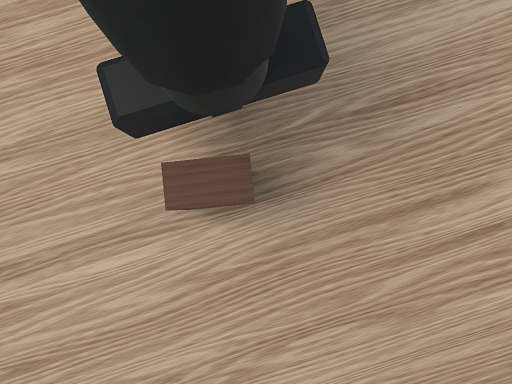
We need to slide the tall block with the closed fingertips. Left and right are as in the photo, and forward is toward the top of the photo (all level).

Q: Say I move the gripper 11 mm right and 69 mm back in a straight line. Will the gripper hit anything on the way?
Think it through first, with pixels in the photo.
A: Path of the gripper's tip: (225, 106) to (242, 209)
Height above the table: 18 mm to 18 mm
After 21 mm, the body of the gripper hits the tall block at (163, 165).
Answer: Yes.
